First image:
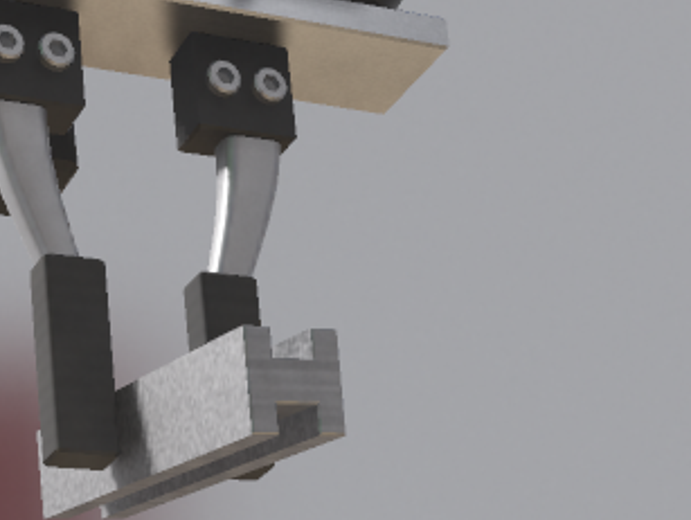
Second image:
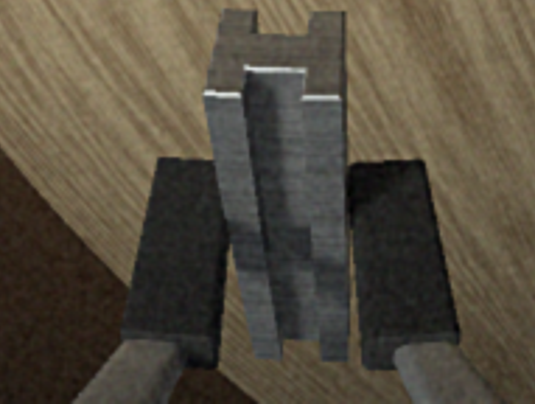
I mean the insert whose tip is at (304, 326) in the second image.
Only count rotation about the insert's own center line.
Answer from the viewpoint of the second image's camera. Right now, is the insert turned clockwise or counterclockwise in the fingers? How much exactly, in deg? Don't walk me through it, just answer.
4 deg clockwise

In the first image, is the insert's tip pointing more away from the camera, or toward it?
toward
